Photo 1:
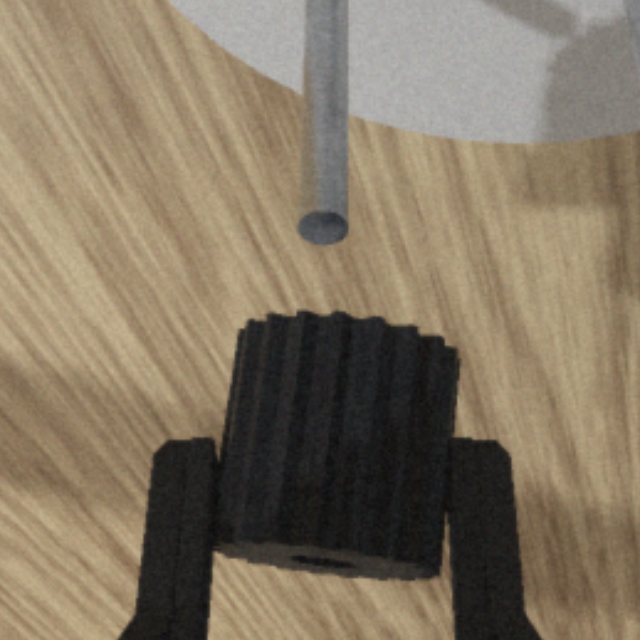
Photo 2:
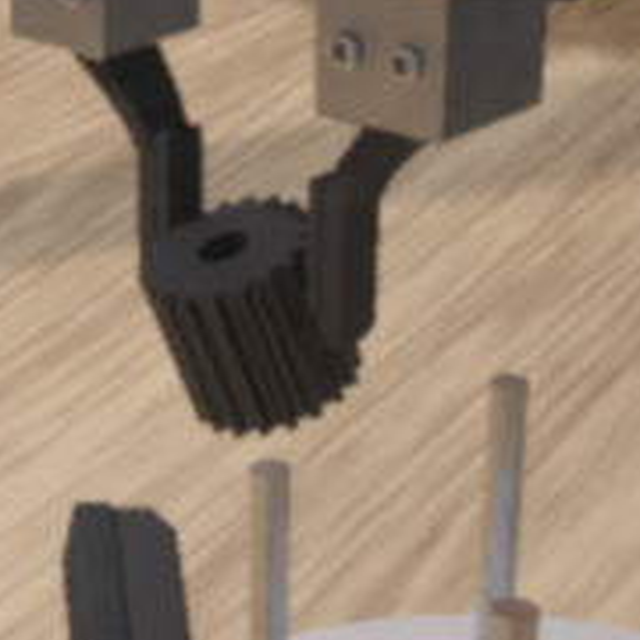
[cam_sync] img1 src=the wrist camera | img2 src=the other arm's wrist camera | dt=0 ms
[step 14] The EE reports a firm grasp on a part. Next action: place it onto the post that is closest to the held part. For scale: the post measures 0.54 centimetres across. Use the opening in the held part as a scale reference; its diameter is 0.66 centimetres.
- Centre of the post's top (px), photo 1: (323, 228)
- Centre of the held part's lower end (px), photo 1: (349, 347)
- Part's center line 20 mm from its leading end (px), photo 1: (324, 546)
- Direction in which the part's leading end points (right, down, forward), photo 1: [0.12, -0.95, 0.30]
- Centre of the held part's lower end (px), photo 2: (277, 382)
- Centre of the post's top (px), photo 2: (270, 468)
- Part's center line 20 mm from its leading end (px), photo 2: (227, 256)
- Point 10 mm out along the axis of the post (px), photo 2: (270, 400)
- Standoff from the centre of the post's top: 0.0143 m
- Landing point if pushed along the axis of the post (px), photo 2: (275, 480)
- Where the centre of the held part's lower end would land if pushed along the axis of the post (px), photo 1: (349, 240)
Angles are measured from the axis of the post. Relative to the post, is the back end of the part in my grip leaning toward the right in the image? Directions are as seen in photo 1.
No
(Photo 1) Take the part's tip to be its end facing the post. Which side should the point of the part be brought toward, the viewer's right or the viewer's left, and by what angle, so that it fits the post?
The viewer's left, 6°
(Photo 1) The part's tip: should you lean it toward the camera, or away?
away
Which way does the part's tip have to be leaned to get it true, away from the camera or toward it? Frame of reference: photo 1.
Away
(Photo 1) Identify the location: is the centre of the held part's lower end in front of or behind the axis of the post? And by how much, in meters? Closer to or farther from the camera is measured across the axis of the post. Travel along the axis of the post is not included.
Behind, 0.0020 m
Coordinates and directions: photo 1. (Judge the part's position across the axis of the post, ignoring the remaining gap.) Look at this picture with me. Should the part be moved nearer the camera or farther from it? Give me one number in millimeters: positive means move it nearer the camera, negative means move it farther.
+2.0 mm
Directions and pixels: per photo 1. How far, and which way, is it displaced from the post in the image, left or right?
2.8 mm right
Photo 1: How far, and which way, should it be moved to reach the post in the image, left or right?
2.8 mm left
